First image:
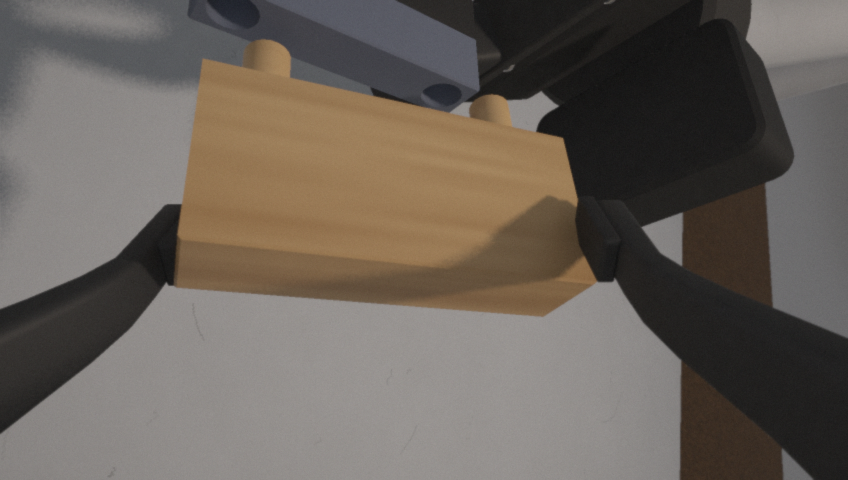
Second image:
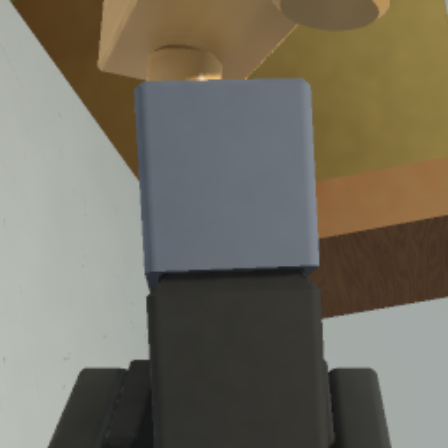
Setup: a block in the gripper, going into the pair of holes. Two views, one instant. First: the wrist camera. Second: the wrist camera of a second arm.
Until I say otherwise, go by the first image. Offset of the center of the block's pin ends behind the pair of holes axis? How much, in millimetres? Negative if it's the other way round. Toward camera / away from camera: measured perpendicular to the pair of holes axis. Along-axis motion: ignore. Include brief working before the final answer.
The first image: leading end at (386, 82), pair of holes at (349, 58)
The second image: leading end at (235, 104), pair of holes at (209, 166)
Let g be the gap along the axis, d the offset away from the first image's camera, and s the offset to the right in the first image
s ≈ 6.4 mm
In the first image it looks 3.6 mm out along the axis: 0.8 g + 0.6 d - 0.02 s = 3.6
In the second image it looks 2.4 mm across the axis (right is positive): -0.83 d + 0.55 s = 2.4
Solving: g = 3.6 mm, d = 1.3 mm
=> 1.3
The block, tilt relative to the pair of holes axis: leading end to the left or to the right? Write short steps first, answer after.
Leading end at (386, 82)
30 mm back along its center line: (395, 232)
If it were straight, that would be at (388, 244)
The difference has a component of 6.0 px to the right
At about 6.51 px/mm, that's 6.0 / 6.51 = 0.9 mm
Its back end leans asin(0.9 / 30) = 2° that way, so its leading end points to the left
=> Left
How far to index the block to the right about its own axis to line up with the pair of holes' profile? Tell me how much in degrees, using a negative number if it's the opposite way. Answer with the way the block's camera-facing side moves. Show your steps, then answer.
Across its leading end, its midline runs from (244, 49) to (504, 109)
Matched to the pair of holes, that would run from (253, 24) to (487, 126)
So it's rolled about 13° to the left
=> 13
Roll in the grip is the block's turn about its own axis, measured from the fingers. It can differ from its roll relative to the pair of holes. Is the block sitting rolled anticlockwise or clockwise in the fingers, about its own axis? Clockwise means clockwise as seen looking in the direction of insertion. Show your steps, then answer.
Across its leading end, its midline runs from (244, 49) to (504, 109)
Square in the fingers, that would run from (249, 90) to (521, 73)
So it's rolled about 23° clockwise
=> Clockwise
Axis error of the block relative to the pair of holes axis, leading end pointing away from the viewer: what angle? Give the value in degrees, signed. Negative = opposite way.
9
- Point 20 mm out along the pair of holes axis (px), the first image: (347, 161)
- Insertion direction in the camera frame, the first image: [-0.03, -0.94, 0.34]
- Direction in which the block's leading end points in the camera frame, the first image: [-0.08, -0.88, 0.47]
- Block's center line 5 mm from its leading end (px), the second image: (240, 43)
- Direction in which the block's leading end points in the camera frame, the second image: [-0.09, 1.00, -0.02]
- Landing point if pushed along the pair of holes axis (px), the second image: (237, 149)
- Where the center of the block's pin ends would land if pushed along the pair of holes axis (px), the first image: (385, 64)
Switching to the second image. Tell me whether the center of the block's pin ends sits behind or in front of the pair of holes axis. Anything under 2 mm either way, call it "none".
In front
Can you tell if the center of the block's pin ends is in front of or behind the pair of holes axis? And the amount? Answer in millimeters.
6.1 mm in front
